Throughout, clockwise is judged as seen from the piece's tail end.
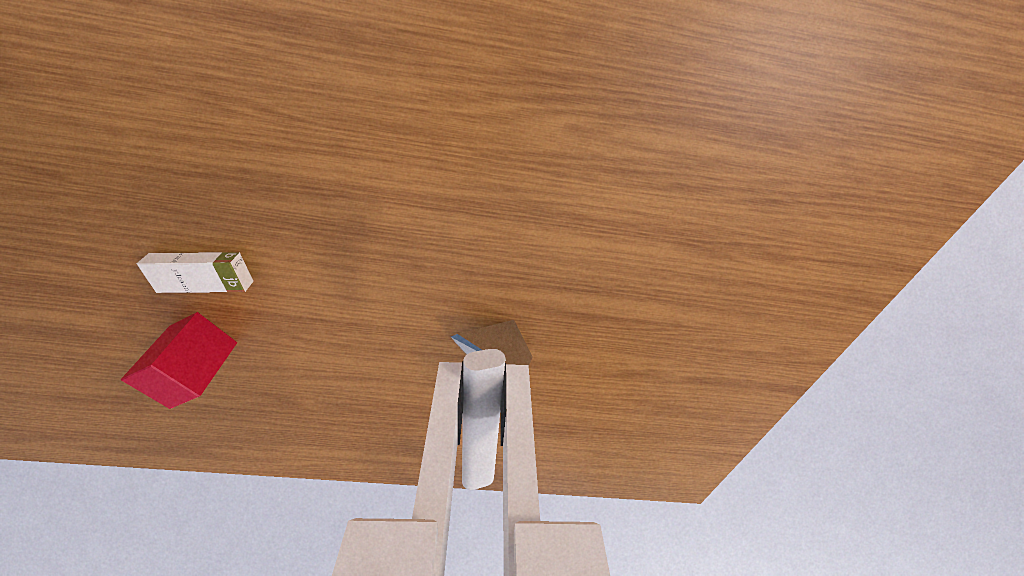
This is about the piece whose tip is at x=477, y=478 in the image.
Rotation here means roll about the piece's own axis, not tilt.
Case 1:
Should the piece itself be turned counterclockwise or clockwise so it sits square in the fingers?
clockwise
